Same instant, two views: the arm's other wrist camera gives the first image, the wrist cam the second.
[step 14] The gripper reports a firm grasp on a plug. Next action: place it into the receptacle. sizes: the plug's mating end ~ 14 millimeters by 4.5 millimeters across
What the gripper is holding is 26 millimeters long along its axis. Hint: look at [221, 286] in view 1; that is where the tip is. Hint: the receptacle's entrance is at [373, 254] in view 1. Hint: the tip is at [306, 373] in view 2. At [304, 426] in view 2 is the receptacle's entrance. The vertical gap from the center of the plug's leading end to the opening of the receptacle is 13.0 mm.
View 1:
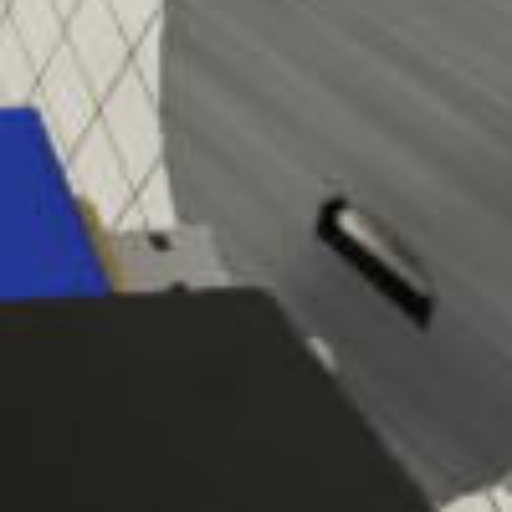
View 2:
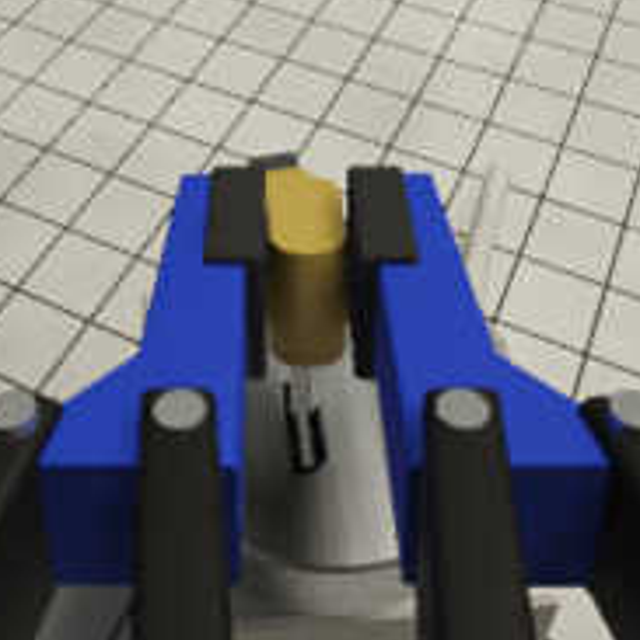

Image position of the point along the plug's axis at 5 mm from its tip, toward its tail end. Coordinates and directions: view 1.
[156, 289]
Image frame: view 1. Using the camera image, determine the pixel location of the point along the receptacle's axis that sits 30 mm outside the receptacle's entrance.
[14, 330]
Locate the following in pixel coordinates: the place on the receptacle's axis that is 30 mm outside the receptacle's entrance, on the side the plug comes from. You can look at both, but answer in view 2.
[308, 295]
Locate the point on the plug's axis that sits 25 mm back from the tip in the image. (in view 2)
[306, 221]
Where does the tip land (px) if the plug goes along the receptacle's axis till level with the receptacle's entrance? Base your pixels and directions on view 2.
[304, 425]
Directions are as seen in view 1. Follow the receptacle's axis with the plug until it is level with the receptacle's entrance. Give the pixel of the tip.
[373, 254]
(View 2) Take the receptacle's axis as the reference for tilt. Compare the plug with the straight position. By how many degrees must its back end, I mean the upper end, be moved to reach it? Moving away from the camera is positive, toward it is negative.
-13°
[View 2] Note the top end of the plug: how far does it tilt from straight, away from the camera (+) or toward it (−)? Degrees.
13°
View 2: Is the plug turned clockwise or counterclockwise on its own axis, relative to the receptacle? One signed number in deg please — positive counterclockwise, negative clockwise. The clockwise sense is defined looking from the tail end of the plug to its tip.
-5
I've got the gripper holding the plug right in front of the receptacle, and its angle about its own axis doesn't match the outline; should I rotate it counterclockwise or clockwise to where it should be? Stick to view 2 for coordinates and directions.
Rotate it 5° counterclockwise.
